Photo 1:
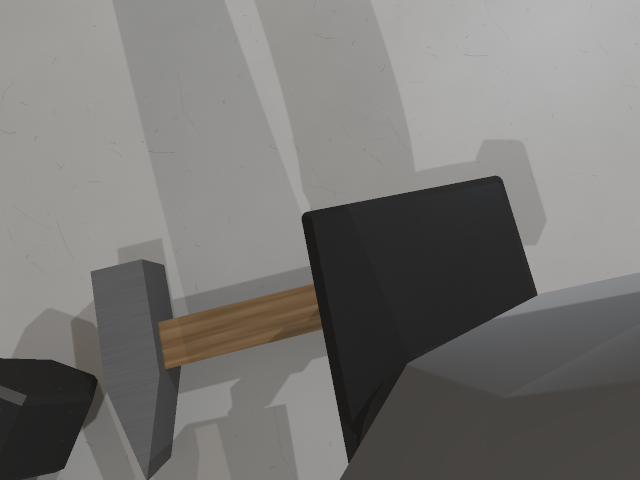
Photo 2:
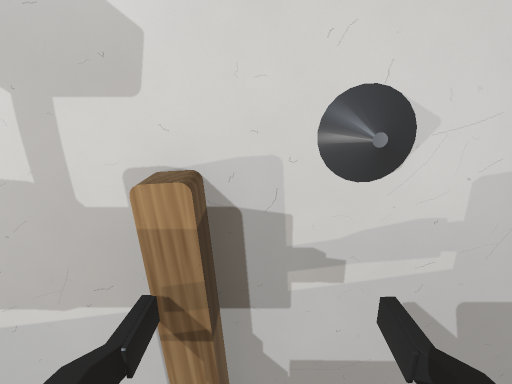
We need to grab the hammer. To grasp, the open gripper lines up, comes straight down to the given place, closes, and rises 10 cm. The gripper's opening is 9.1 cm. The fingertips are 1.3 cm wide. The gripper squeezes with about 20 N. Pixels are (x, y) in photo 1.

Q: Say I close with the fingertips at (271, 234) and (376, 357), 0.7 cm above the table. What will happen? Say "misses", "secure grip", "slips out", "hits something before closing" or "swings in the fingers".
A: swings in the fingers
